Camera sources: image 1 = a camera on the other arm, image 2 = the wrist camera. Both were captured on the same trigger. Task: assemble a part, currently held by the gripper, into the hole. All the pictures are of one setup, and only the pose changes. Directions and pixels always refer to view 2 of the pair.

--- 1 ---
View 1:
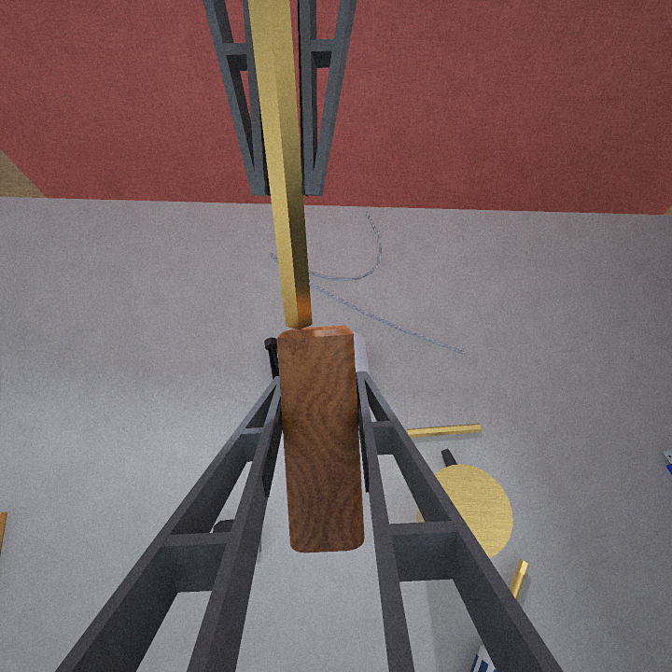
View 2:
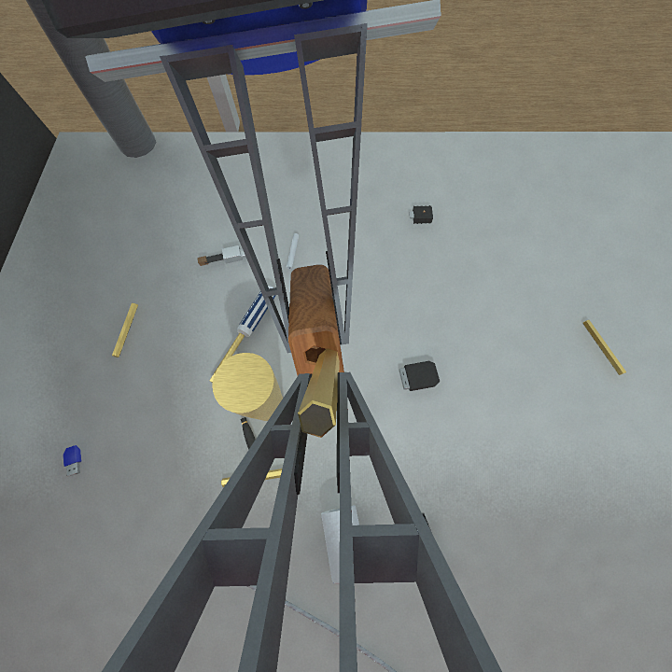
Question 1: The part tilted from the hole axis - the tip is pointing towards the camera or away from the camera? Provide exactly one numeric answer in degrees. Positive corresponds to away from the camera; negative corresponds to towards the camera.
29

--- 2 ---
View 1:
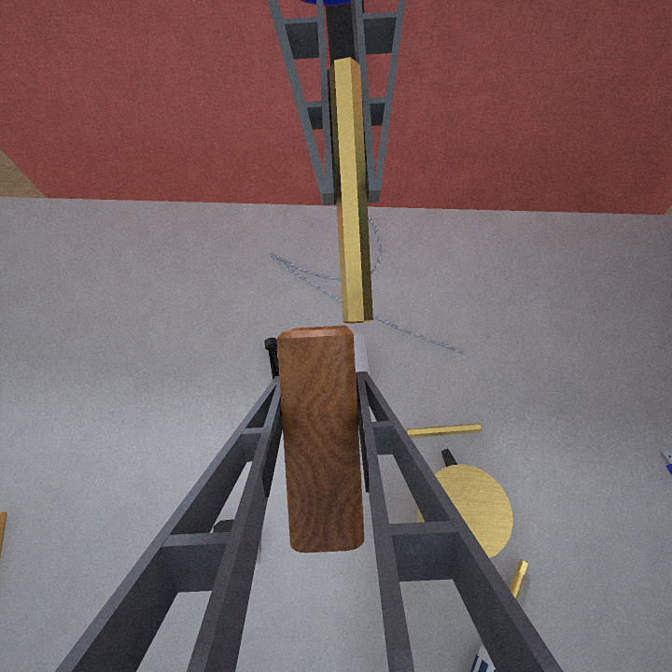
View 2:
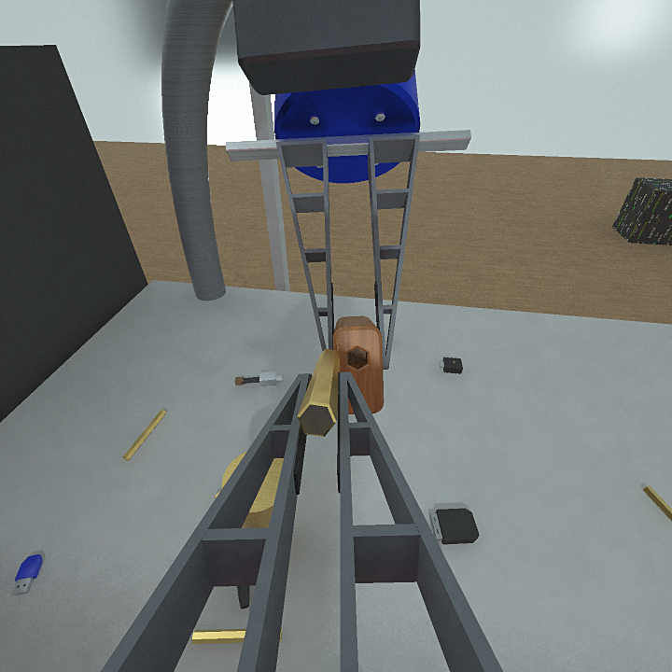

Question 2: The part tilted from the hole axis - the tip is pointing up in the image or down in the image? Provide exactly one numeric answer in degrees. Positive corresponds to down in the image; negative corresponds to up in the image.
0
